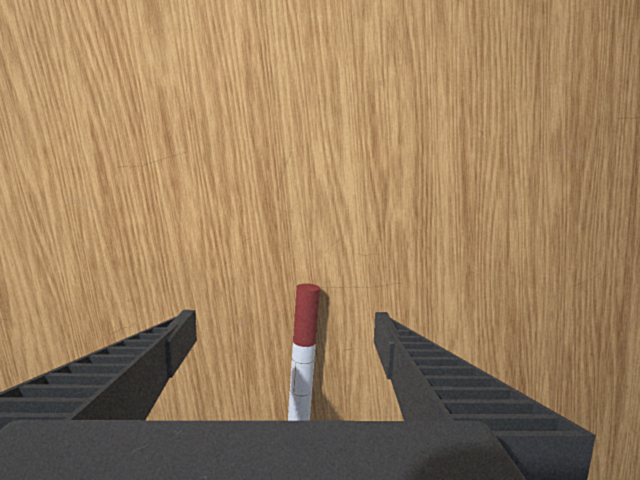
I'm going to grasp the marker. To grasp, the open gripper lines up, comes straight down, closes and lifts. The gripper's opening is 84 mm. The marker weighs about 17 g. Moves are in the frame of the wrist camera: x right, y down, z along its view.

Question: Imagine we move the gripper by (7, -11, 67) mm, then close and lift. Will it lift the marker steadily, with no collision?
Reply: No.

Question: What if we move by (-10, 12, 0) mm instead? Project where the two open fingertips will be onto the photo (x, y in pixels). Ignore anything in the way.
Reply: (176, 352) and (354, 353)

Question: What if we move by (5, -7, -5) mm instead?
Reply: (203, 312) and (386, 314)
